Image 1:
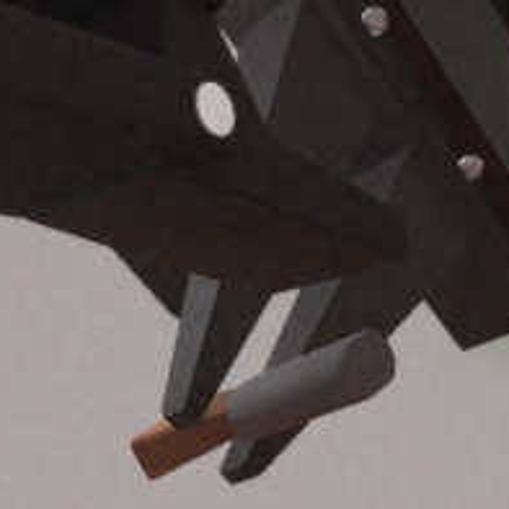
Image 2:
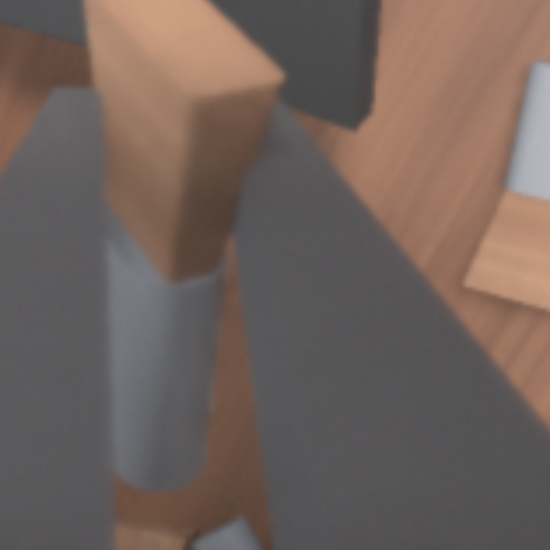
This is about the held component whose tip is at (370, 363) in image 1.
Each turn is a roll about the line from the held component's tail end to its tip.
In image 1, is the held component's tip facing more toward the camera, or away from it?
toward

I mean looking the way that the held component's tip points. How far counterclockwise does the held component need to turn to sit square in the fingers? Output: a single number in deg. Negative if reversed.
-22

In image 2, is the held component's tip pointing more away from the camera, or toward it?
away

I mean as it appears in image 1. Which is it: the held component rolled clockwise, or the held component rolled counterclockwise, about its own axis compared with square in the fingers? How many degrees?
22° clockwise

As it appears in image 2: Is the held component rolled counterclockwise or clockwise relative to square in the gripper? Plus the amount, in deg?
22° counterclockwise
